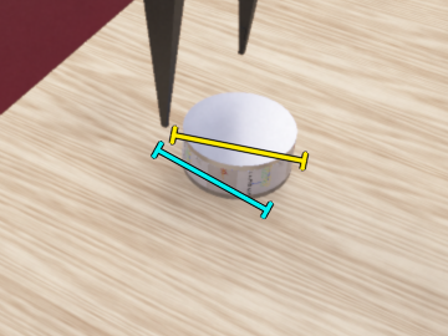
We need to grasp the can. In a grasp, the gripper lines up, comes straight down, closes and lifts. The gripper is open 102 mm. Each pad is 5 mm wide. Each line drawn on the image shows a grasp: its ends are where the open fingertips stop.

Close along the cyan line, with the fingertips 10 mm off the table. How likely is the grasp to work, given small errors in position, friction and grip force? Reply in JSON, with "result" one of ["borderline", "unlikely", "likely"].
{"result": "unlikely"}
